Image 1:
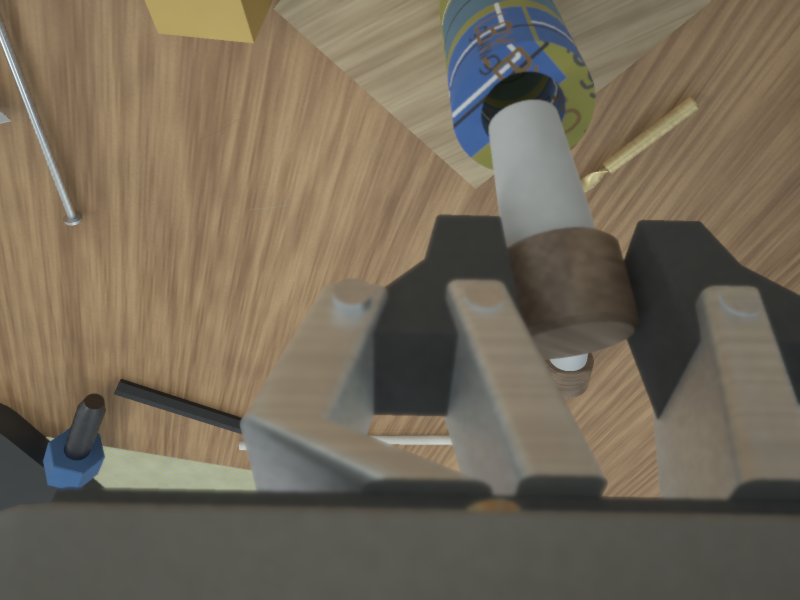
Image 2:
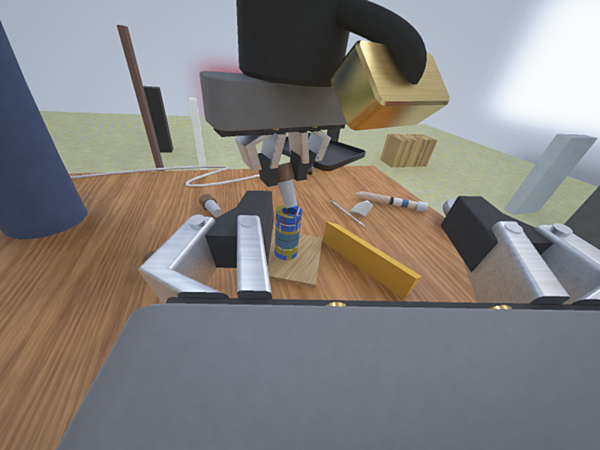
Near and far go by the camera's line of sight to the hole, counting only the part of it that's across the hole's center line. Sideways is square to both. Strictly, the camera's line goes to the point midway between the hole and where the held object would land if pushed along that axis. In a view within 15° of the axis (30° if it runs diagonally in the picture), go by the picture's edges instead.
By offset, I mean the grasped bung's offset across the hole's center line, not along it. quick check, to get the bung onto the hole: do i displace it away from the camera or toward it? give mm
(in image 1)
away from the camera, 1 mm
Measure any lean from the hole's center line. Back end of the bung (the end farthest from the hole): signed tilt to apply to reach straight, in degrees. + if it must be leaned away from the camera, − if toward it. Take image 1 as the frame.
-25°
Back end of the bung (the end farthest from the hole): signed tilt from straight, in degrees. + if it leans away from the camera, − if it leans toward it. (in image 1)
25°
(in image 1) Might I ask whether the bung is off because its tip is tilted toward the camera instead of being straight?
Yes
